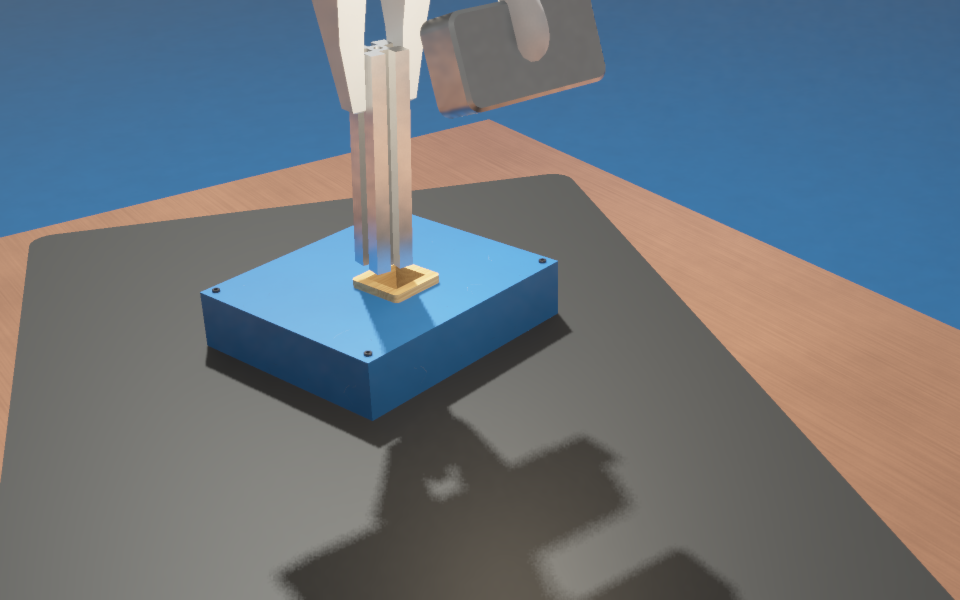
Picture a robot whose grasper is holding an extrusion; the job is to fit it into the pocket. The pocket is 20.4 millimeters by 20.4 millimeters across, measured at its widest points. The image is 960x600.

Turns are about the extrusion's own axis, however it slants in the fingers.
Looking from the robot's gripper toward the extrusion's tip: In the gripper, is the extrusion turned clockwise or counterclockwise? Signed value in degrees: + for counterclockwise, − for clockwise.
0.0
